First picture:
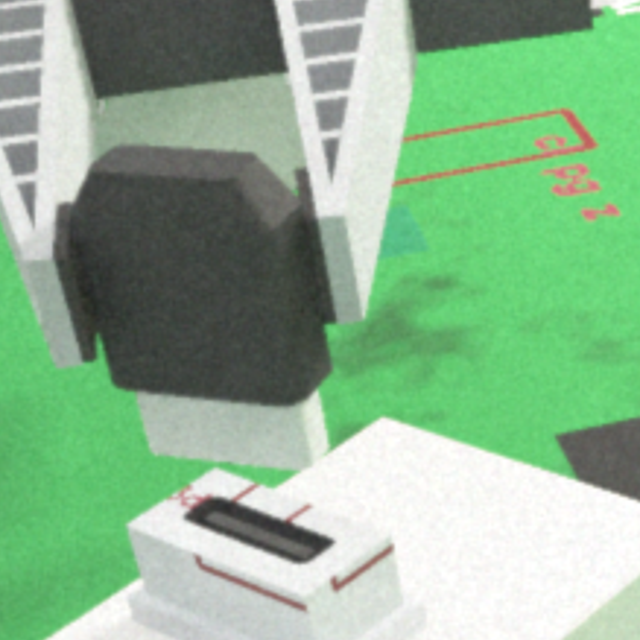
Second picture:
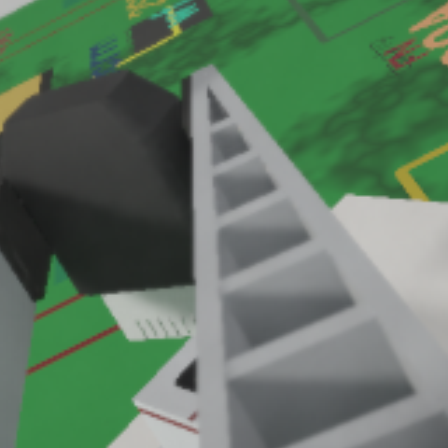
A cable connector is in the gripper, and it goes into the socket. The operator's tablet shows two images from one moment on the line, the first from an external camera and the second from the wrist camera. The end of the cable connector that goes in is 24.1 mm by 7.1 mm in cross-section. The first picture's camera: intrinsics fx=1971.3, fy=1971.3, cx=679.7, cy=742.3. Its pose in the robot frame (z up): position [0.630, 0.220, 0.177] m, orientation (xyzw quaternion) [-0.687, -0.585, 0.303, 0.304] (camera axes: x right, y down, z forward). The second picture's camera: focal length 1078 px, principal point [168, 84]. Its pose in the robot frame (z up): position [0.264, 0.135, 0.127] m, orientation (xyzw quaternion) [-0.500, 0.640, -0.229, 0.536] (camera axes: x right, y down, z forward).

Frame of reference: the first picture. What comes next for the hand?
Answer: Turn the cable connector 18 degrees clockwise, as seen from its top. Then push it straight in.
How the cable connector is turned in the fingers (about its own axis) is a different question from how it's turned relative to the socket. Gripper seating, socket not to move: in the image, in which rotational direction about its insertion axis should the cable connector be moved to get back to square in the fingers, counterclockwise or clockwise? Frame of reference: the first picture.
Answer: Counterclockwise
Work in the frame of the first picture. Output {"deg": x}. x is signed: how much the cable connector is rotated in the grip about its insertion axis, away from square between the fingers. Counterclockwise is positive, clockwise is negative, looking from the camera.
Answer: {"deg": -29}
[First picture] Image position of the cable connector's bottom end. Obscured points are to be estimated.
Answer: [239, 449]
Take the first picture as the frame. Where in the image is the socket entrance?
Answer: [257, 529]
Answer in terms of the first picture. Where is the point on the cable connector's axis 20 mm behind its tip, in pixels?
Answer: [207, 312]
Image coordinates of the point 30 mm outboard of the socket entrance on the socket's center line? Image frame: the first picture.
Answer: [211, 330]
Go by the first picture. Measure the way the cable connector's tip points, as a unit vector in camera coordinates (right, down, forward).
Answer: [0.06, 0.77, 0.63]
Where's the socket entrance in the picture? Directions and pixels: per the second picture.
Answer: [234, 383]
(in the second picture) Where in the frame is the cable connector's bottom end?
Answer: [197, 320]
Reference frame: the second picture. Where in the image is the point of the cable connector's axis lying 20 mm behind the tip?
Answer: [133, 213]
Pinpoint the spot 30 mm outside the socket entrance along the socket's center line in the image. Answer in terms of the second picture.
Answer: [142, 227]
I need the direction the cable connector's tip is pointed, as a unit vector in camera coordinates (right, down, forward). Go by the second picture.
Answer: [0.46, 0.83, 0.32]
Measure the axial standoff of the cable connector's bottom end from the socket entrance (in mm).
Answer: 12.5
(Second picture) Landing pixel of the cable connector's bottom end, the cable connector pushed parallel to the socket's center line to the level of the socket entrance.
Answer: [234, 383]
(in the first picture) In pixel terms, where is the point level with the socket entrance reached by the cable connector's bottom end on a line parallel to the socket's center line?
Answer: [258, 529]
